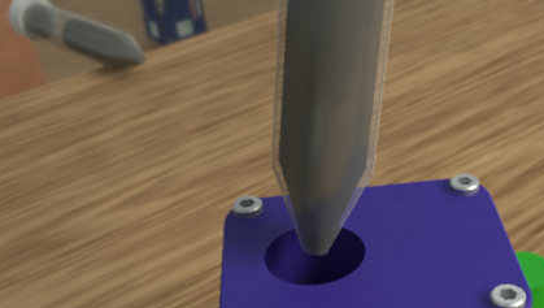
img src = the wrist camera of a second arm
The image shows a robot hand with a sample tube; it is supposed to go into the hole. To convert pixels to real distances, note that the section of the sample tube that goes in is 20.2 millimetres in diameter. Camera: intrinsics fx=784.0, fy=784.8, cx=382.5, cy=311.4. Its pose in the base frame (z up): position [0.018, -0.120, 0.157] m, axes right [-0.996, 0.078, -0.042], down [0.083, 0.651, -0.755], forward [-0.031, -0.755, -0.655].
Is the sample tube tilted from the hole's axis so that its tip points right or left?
Left
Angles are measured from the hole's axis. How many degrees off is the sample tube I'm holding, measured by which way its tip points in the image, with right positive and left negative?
-11°
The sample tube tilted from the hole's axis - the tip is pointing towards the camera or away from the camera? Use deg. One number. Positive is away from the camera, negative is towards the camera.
-11
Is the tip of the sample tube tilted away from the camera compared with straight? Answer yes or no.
no
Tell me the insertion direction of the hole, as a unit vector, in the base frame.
[0.00, 0.00, -1.00]
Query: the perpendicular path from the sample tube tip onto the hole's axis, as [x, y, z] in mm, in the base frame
[0.1, 0.0, 0.0]
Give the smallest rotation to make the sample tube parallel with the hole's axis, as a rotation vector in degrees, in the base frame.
[-11, 10, 0]
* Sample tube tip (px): (315, 250)
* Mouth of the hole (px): (315, 253)
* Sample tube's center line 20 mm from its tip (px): (323, 157)
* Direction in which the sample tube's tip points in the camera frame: [-0.12, 0.87, 0.48]
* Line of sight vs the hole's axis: 54°
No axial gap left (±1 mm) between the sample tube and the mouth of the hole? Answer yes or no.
Yes
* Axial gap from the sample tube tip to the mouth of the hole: 0.8 mm
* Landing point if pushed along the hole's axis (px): (315, 253)
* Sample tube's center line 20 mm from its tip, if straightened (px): (304, 165)
